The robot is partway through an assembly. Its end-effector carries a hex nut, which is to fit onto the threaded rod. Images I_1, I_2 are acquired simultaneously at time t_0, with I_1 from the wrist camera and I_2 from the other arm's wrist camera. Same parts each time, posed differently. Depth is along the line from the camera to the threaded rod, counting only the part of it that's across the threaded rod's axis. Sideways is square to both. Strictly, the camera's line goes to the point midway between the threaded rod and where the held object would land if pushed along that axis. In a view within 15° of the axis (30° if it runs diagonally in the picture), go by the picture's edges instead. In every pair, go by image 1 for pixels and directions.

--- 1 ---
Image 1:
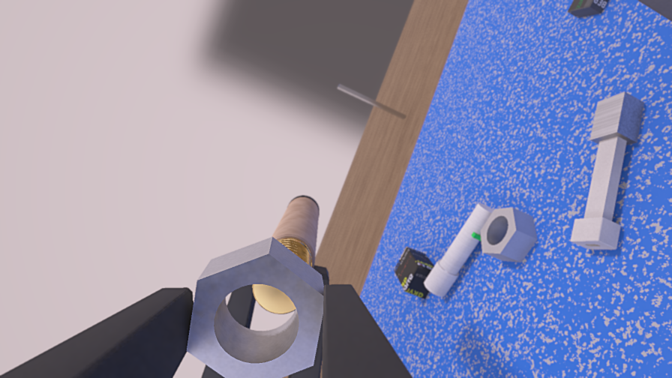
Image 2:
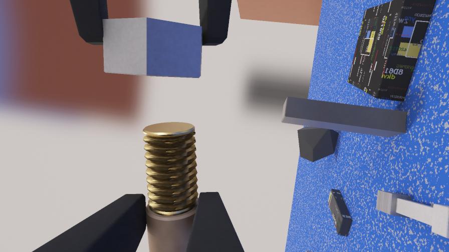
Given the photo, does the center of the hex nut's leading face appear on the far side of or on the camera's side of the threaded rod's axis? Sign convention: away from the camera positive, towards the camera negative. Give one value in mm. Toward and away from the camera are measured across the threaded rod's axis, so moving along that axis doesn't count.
-3.0

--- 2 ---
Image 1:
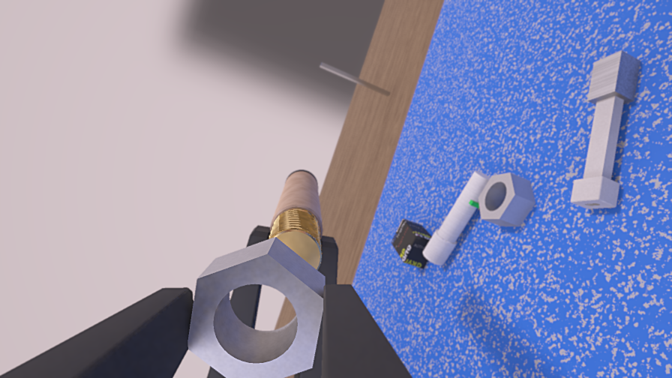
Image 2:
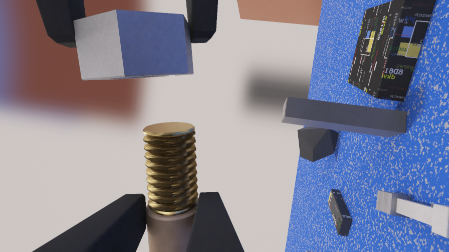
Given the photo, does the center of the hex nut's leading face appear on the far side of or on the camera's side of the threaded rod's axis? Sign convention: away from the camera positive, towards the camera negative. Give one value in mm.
5.2
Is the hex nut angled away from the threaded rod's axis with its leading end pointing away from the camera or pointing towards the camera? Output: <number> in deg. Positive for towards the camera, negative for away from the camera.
-2

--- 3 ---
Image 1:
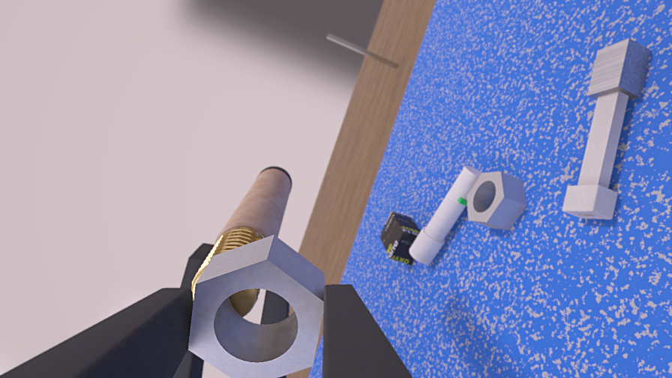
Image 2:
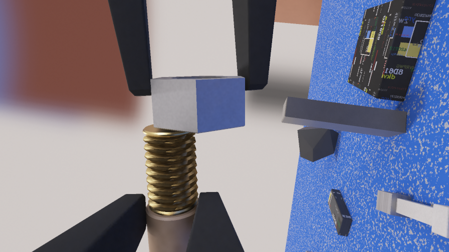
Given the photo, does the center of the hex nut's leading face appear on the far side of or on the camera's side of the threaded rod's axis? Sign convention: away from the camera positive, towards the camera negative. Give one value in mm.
-4.0
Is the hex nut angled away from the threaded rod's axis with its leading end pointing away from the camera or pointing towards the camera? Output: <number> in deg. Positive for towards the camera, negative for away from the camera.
0

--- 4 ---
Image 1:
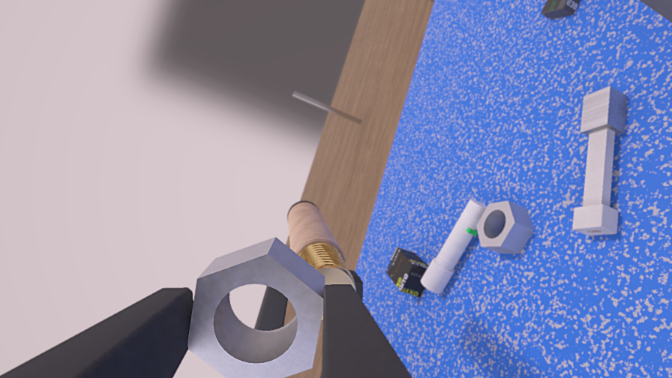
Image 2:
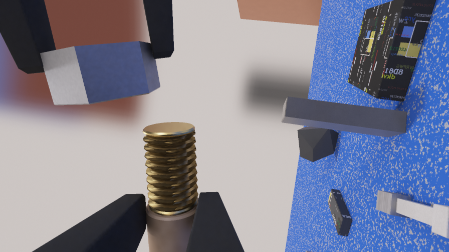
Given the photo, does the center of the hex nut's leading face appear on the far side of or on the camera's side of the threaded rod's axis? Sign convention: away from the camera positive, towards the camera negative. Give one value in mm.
-5.4
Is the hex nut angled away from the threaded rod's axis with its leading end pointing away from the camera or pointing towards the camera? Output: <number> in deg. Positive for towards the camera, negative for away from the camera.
0

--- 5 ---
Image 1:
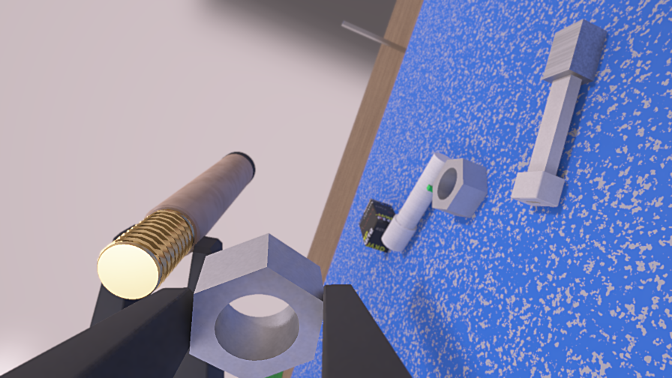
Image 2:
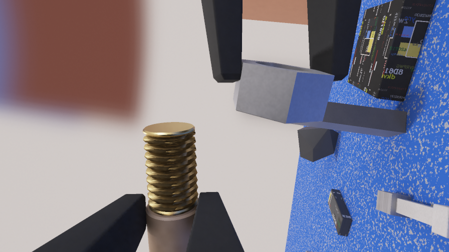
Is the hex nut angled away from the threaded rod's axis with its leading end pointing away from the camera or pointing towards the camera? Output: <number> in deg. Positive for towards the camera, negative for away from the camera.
1
